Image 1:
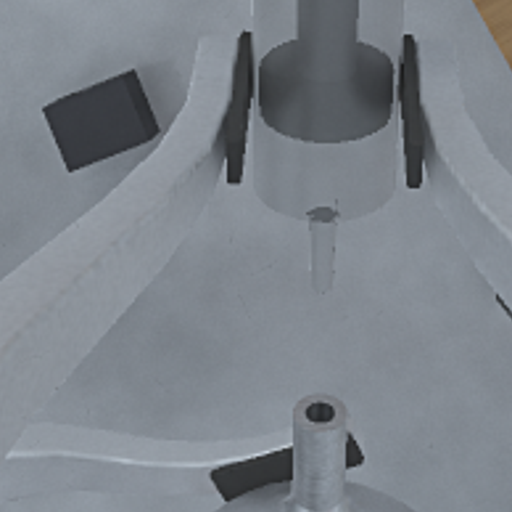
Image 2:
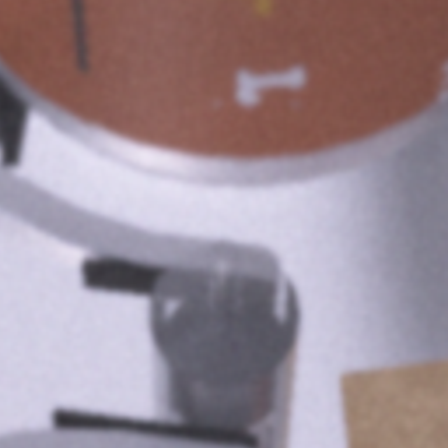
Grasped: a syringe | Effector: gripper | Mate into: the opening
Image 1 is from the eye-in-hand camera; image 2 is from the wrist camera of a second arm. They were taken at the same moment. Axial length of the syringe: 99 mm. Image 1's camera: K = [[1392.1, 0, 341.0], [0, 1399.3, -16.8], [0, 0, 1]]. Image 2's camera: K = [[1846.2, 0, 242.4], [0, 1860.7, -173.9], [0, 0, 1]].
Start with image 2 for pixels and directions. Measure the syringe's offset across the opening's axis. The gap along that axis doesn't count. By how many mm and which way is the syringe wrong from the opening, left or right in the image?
1 mm left
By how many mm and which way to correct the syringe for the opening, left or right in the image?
1 mm right
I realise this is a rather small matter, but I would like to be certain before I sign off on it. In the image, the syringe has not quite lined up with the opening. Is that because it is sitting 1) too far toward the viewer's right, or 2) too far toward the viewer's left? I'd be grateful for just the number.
2
